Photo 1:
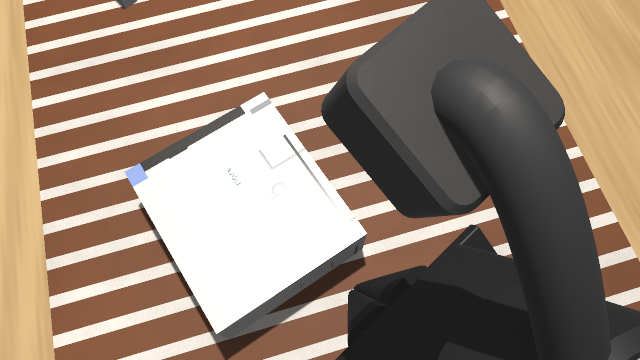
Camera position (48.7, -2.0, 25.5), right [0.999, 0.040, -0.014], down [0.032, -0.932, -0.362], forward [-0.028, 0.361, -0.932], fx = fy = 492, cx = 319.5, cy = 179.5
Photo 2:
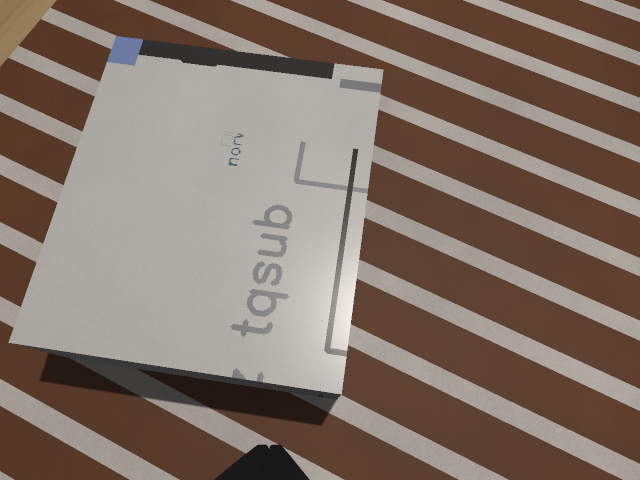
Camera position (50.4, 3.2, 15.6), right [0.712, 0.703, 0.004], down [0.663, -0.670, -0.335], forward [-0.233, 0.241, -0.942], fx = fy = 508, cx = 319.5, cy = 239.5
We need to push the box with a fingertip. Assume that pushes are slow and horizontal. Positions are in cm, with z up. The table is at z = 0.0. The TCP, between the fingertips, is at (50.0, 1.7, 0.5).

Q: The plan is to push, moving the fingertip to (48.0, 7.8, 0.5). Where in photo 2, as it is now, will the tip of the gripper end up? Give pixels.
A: (365, 253)

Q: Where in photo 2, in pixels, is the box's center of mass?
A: (225, 215)

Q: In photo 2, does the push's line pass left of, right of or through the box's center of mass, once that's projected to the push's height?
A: Right of it

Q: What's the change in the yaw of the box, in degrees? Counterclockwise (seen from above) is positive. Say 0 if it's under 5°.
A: 34

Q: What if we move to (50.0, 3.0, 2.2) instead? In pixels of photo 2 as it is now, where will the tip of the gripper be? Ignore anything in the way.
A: (300, 417)

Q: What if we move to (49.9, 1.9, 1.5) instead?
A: (269, 445)
